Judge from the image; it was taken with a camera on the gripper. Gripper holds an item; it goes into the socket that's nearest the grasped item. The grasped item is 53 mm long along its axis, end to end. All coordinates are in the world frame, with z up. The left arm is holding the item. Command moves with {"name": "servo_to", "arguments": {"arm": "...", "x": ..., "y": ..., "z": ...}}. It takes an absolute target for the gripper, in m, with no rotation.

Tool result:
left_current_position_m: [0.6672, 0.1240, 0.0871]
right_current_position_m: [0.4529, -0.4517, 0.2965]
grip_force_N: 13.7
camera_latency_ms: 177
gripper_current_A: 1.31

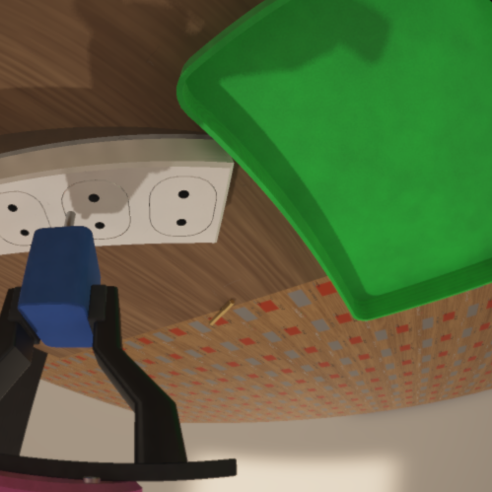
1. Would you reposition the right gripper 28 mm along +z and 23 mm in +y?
{"name": "servo_to", "arguments": {"arm": "right", "x": 0.4529, "y": -0.4287, "z": 0.3245}}
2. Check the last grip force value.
13.7 N
